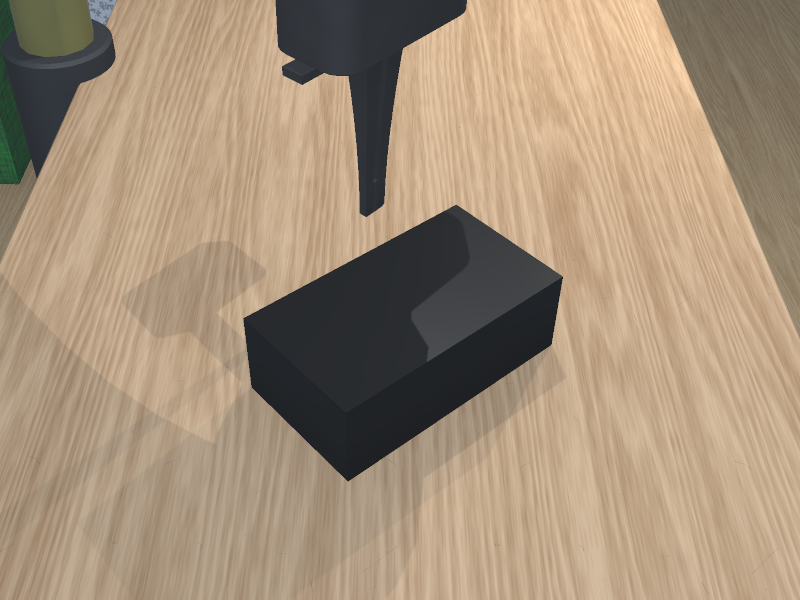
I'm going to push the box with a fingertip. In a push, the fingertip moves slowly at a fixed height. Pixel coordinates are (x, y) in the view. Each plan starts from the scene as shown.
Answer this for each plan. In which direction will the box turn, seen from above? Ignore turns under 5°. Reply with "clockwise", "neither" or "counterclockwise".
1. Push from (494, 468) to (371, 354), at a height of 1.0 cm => clockwise
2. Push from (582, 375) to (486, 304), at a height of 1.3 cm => counterclockwise
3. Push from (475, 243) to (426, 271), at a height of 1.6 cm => counterclockwise
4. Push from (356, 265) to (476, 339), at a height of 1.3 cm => clockwise
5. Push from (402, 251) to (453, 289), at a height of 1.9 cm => clockwise
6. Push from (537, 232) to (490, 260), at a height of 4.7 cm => neither
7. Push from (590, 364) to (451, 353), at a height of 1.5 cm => counterclockwise
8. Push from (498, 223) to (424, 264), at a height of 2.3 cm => counterclockwise
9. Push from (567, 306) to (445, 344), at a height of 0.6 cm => neither
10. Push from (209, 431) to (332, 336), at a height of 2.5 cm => clockwise
